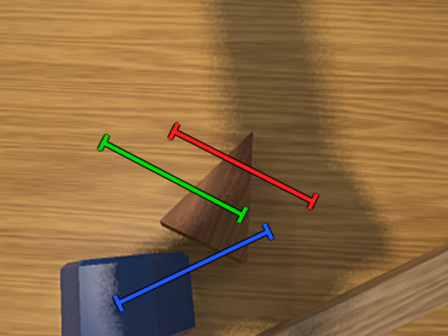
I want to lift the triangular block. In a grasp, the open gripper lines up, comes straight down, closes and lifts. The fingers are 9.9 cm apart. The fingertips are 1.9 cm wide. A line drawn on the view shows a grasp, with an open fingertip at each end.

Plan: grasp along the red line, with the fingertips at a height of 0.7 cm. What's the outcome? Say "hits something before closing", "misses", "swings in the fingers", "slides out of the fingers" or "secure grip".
secure grip
